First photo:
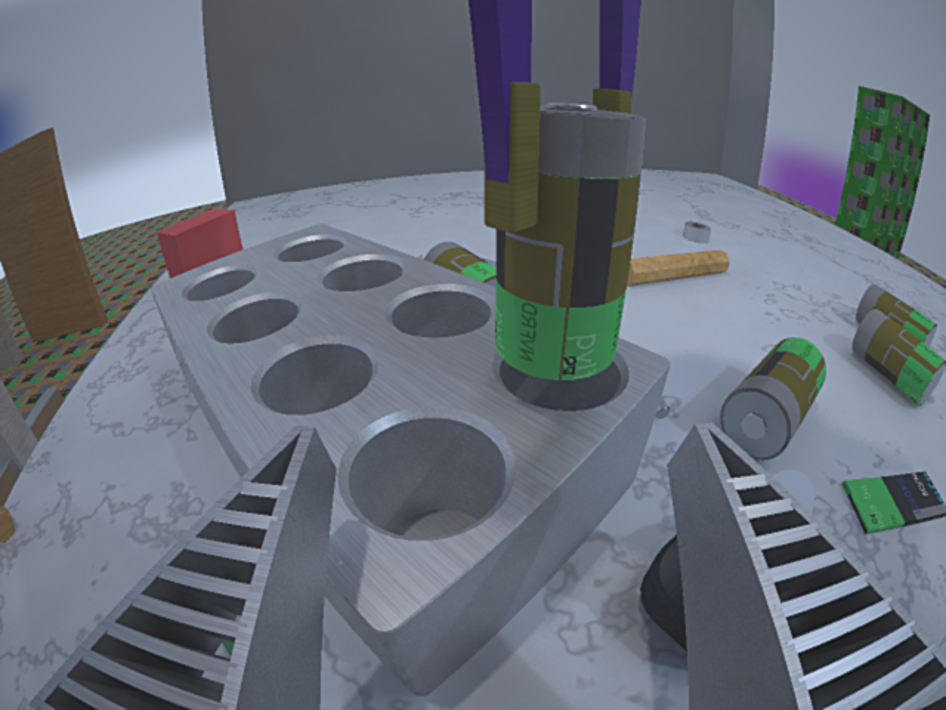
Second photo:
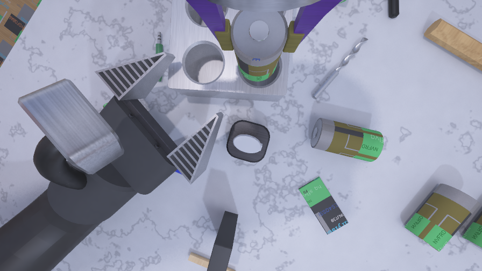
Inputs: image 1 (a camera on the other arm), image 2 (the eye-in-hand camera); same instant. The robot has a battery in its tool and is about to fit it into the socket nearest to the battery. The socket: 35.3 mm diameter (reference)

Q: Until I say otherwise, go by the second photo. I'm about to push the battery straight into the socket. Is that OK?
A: Not yet. Shift the battery 2.3 mm right and 1.2 mm toward the bottom of the picture. Then push it straight in.
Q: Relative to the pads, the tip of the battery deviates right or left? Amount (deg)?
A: 0°
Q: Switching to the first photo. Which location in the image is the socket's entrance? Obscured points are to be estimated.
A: [561, 365]
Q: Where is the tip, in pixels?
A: [555, 344]
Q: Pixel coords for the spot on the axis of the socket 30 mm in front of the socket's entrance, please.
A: [571, 267]
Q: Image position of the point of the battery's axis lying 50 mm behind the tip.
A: [568, 157]
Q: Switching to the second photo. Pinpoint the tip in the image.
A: [257, 62]
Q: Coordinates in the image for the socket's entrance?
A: [259, 65]
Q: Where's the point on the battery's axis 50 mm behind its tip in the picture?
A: [258, 39]
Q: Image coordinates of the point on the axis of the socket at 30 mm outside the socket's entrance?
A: [260, 55]
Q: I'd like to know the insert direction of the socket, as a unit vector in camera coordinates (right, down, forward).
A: [0.06, -0.05, 1.00]
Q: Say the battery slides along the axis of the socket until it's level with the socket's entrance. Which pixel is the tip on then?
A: [257, 64]
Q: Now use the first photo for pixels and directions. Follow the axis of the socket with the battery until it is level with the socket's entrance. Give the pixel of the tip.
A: [553, 367]
